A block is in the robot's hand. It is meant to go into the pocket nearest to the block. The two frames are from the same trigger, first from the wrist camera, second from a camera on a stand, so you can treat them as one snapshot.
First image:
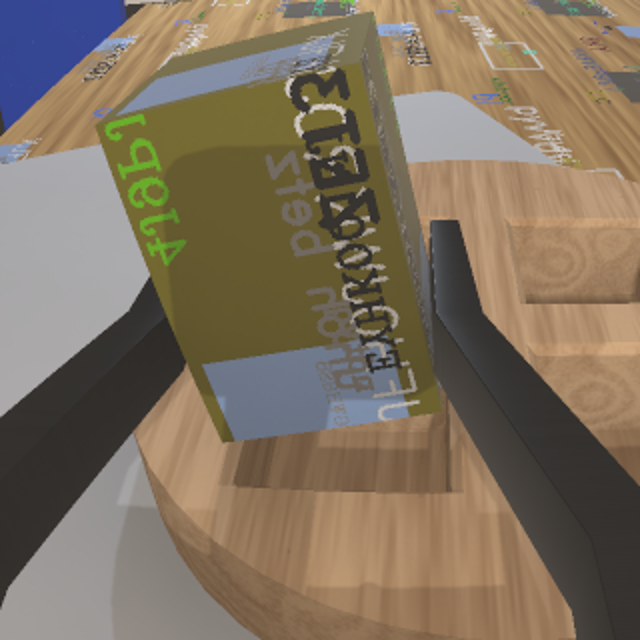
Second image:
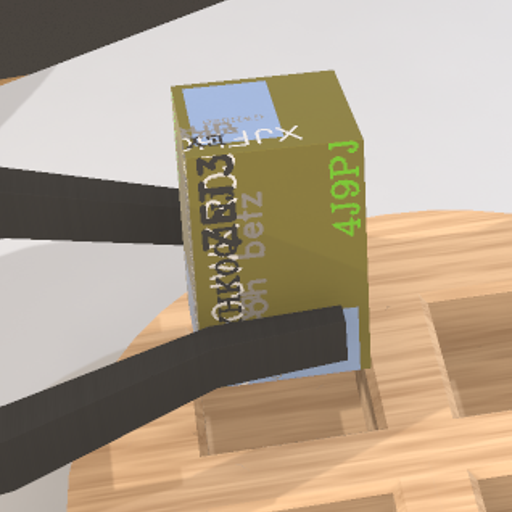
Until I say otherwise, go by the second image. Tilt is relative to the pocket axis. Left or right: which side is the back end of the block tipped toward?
Right
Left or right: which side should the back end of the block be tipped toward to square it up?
Left
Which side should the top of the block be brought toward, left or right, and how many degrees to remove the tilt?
Left, 2°
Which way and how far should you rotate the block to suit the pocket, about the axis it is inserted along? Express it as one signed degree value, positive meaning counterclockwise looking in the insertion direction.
-2°
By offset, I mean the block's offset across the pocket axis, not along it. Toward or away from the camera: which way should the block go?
Toward the camera
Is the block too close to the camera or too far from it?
Too far
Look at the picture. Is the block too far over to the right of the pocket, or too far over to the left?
left
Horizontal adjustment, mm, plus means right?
1 mm
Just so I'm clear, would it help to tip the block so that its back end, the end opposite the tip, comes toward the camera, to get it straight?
Yes
